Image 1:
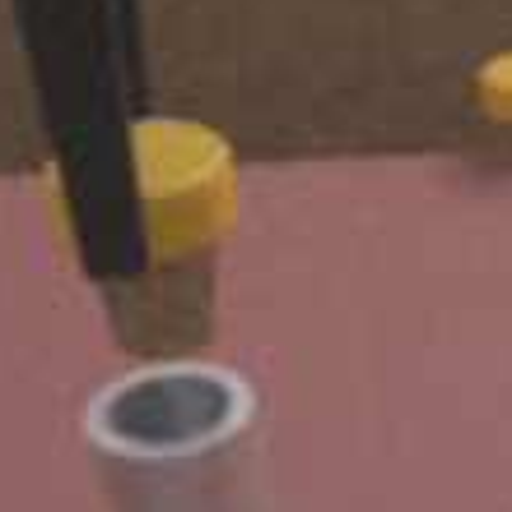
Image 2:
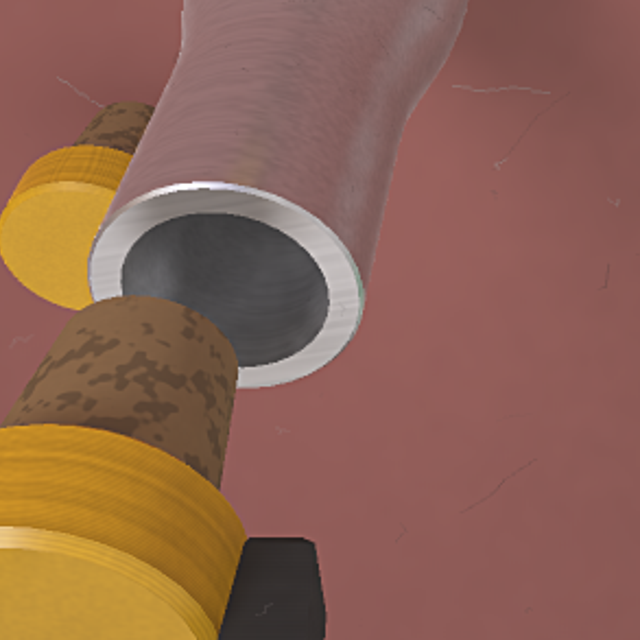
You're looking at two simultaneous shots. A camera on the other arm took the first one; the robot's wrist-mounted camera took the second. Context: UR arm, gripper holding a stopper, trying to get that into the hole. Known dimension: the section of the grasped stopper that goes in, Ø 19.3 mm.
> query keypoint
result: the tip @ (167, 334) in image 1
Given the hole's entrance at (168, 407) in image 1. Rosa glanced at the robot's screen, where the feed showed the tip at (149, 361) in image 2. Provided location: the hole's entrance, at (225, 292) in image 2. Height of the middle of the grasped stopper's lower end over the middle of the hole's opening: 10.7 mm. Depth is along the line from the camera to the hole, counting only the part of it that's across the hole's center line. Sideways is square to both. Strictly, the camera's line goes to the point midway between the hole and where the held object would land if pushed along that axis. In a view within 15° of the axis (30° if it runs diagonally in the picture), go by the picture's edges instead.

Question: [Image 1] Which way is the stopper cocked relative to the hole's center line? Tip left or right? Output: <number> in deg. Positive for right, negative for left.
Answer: 0.0
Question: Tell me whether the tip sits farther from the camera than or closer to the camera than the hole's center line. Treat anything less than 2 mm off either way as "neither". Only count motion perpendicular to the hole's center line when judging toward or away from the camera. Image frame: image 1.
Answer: Farther
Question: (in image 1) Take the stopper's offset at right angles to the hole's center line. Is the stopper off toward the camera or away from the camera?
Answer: away from the camera
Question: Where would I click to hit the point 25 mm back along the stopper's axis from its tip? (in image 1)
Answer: (141, 190)
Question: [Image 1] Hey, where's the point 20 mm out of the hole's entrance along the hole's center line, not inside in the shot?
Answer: (148, 296)
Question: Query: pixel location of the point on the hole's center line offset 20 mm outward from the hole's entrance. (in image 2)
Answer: (173, 449)
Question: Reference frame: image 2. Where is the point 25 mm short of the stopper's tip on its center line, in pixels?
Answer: (59, 593)
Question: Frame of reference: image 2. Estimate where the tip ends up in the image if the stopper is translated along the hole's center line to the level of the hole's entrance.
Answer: (178, 283)
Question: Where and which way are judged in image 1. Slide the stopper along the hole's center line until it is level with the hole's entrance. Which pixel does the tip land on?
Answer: (177, 391)
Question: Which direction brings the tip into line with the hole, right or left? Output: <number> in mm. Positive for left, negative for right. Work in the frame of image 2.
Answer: -4.5
